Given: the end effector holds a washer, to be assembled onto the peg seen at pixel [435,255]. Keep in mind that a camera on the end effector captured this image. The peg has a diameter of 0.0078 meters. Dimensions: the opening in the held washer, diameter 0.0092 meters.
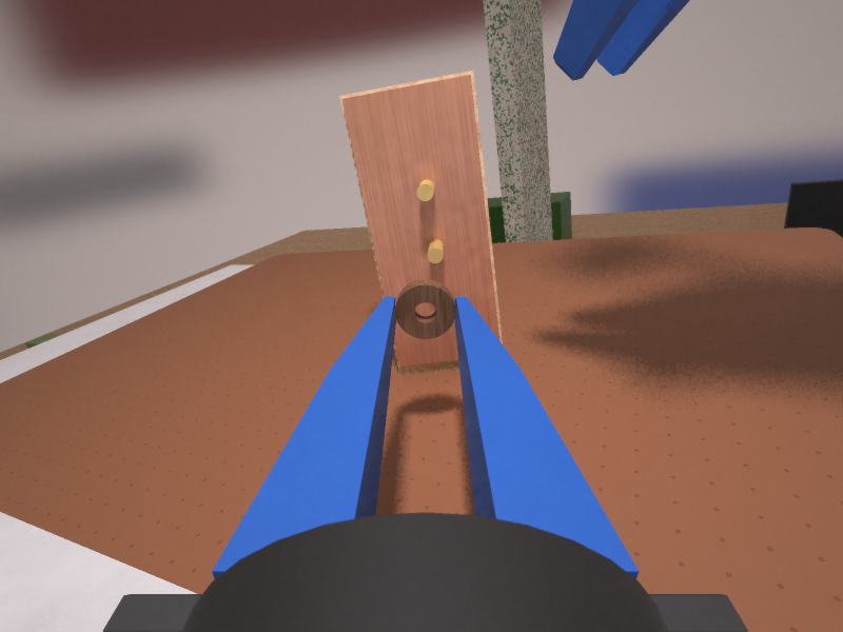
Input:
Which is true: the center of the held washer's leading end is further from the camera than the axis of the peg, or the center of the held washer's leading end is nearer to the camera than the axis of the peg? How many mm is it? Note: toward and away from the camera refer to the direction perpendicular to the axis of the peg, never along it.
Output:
further, 10.6 mm

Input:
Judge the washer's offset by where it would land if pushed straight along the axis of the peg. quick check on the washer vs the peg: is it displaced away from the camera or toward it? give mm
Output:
away from the camera, 10.6 mm

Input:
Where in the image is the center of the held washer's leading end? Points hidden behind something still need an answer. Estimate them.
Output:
(425, 306)

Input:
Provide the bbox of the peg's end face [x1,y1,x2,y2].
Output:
[427, 248, 443, 263]

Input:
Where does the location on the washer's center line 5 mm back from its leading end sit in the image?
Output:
(425, 311)

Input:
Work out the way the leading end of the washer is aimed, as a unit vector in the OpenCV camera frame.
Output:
[0.01, -0.45, 0.89]

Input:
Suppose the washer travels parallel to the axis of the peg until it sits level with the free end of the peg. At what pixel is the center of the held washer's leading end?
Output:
(429, 276)
